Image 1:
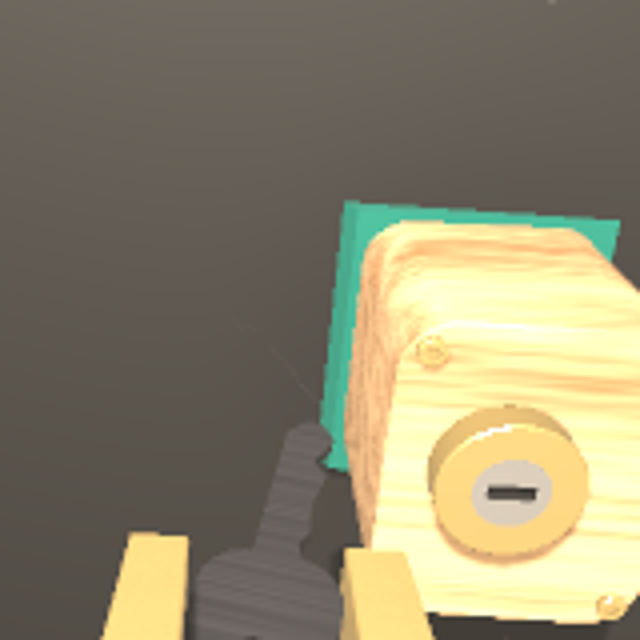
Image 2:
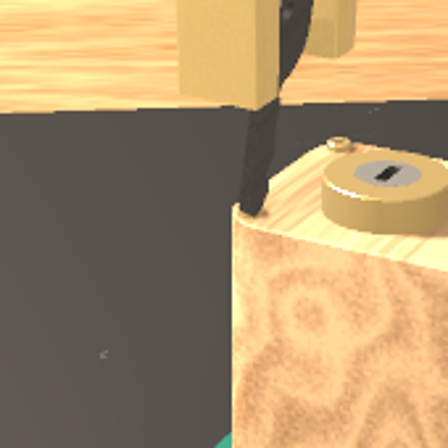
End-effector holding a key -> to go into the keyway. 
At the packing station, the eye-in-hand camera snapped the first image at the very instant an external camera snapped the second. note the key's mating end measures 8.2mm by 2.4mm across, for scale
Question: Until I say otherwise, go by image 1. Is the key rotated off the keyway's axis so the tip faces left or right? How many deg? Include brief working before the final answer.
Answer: Tip at [314, 428]
30 mm back along its center line: [280, 557]
If it were straight, that would be at [327, 529]
The difference has a component of 55.6 px left
At about 6.68 px/mm, that's 55.6 / 6.68 = 8.3 mm
Its tail end leans asin(8.3 / 30) = 16° that way, so its tip points right
So: 16 degrees right
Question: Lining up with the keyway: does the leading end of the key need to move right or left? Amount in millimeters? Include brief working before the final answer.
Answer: Tip at [314, 428], keyway at [511, 493]
Gap along the axis ≈ 2.7 mm
Pushed straight in, it lands at [313, 420]
Its miss has a component of 169.7 px left
Scale that way ≈ 5.75 px/mm
Offset = 169.7 / 5.75 = 29.5 mm
So: 29.5 mm right
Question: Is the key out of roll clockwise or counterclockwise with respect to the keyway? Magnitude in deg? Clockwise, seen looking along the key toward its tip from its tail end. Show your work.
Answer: Across its tip, its midline runs from [307, 426] to [321, 429]
Matched to the keyway, that would run from [307, 426] to [321, 429]
So it's rolled about 0°
So: 0 degrees
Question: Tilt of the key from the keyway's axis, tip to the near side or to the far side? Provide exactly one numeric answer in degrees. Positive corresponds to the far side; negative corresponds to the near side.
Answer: -8
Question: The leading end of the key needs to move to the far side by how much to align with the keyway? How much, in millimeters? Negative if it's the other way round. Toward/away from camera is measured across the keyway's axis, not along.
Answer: 24.9
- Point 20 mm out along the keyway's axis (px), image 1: [541, 561]
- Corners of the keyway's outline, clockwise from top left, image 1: [488, 485], [537, 488], [534, 501], [485, 498]
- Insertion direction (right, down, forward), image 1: [0.08, -0.43, 0.90]
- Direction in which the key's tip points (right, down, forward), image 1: [0.29, -0.60, 0.75]
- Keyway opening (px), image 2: [387, 173]
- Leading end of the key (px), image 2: [252, 211]
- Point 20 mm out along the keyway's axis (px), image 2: [391, 84]
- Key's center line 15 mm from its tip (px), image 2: [260, 152]
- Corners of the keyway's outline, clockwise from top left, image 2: [372, 179], [390, 165], [402, 168], [385, 181]
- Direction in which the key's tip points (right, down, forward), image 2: [-0.19, 0.77, 0.61]
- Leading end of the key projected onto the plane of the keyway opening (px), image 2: [252, 224]
